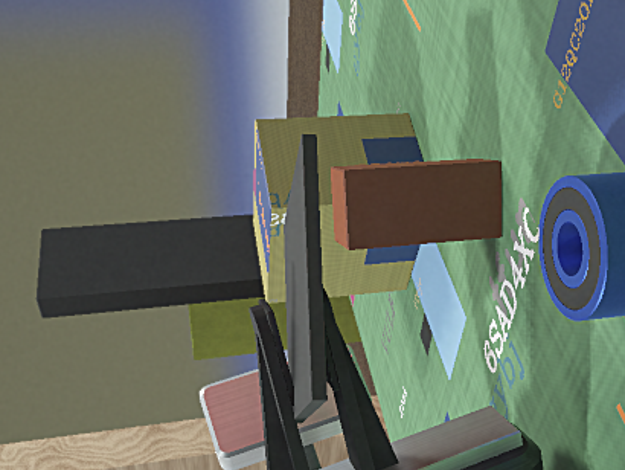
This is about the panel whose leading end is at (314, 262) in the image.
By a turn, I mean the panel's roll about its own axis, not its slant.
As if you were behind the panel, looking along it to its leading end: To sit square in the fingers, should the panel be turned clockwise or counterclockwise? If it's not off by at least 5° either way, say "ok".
clockwise
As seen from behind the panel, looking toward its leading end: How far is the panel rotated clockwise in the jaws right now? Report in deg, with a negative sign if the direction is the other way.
-16.9
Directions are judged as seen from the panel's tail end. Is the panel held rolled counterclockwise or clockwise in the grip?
counterclockwise
